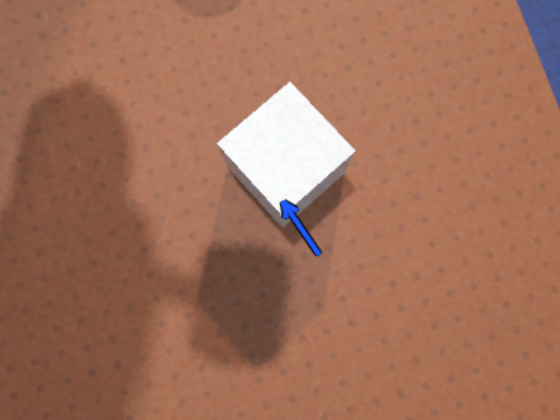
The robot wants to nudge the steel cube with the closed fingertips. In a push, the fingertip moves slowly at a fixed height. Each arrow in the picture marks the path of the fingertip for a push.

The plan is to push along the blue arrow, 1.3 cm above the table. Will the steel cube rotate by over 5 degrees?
Yes.
